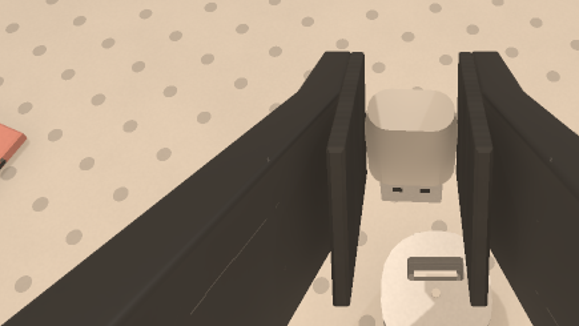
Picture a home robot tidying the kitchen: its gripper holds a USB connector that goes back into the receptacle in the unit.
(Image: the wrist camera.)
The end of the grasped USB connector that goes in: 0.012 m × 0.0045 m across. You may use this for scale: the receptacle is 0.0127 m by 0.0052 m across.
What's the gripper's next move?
Twist the USB connector 2° anticlockwise, as seen from its top. Move the USB connector 5.5 mm to the right and 6.7 mm nearer to the camera. Then guide it straight in.
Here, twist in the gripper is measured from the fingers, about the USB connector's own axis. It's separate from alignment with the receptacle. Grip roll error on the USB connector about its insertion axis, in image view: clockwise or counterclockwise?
clockwise
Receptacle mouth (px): [435, 268]
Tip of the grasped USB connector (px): [411, 191]
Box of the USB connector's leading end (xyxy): [381, 180, 441, 203]
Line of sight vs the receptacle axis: 18°
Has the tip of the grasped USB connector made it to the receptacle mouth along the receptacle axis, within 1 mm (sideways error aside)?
No
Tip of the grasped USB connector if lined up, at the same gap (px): [438, 224]
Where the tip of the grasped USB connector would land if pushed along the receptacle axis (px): [412, 238]
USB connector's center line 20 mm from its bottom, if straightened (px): [411, 144]
